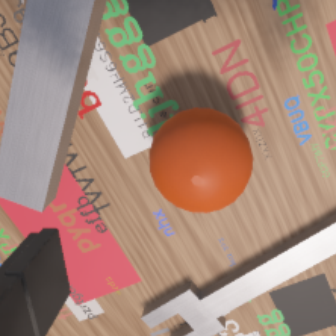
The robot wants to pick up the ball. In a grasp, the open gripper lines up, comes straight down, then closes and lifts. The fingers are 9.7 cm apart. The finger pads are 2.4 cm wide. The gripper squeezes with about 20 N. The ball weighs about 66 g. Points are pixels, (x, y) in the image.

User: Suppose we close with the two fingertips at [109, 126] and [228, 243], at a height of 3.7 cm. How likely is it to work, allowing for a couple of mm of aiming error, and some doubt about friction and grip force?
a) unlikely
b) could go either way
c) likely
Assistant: b
